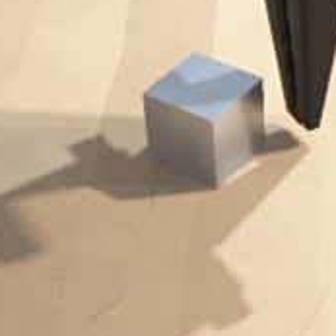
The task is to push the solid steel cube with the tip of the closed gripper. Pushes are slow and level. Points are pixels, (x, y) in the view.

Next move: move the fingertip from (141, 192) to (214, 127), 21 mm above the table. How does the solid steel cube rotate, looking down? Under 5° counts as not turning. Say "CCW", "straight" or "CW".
CCW
